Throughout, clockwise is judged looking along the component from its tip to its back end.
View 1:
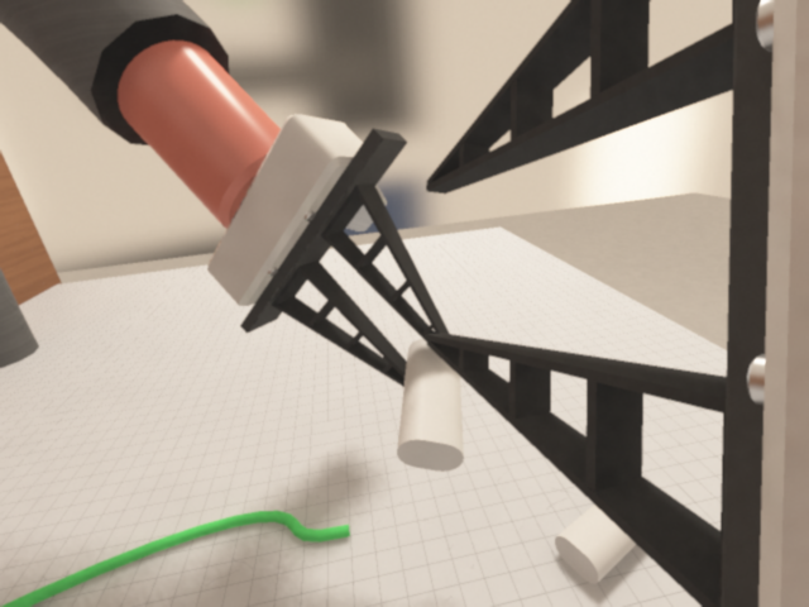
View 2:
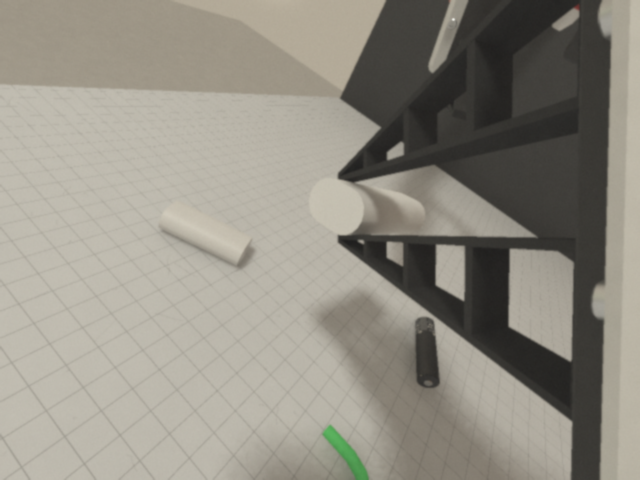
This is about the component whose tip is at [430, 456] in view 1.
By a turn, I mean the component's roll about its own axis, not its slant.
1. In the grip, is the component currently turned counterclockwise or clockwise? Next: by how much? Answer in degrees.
Counterclockwise, 28 degrees
